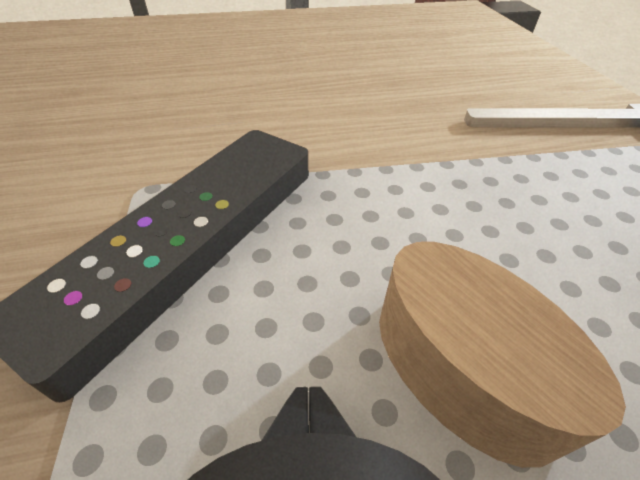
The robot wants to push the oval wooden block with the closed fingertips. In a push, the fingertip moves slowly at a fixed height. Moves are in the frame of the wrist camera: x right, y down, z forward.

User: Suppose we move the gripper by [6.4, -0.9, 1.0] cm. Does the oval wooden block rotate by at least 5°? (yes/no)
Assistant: no
